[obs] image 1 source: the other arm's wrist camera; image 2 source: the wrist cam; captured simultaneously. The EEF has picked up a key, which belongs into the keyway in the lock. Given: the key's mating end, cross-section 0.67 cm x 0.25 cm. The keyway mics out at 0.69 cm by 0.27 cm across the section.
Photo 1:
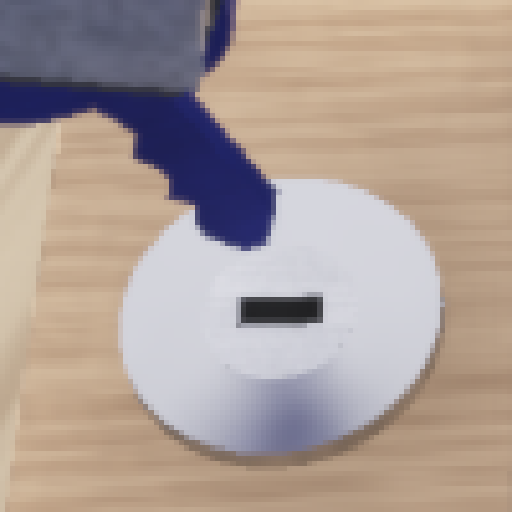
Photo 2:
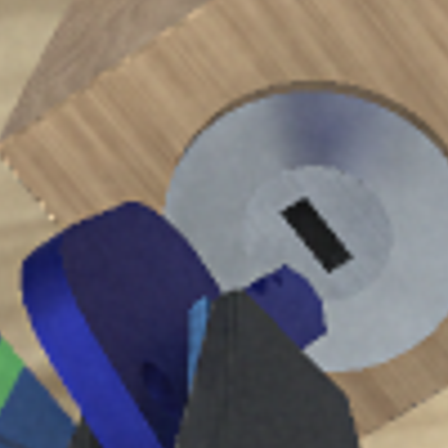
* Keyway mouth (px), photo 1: (280, 311)
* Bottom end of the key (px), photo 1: (257, 235)
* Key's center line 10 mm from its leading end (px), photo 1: (191, 162)
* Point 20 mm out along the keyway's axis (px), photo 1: (236, 168)
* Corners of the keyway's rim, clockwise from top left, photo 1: (239, 298), (323, 295), (321, 323), (236, 326)
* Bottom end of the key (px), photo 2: (302, 297)
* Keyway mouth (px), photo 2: (316, 234)
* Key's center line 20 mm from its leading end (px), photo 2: (228, 344)
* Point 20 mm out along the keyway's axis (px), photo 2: (290, 350)
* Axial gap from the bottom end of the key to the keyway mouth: 11.1 mm
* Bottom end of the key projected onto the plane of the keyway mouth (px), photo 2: (316, 235)
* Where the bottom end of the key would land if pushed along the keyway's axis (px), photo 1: (280, 311)
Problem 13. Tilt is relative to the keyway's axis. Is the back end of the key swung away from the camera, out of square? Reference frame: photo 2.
No
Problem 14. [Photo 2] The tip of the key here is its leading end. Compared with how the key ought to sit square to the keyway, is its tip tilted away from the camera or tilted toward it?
Away from the camera
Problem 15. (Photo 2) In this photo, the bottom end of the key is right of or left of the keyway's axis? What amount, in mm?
0.0 mm
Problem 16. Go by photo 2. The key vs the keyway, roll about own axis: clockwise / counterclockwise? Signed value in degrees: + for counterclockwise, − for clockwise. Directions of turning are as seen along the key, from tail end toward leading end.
0
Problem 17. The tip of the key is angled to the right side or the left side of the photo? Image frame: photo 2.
It is angled to the right side.
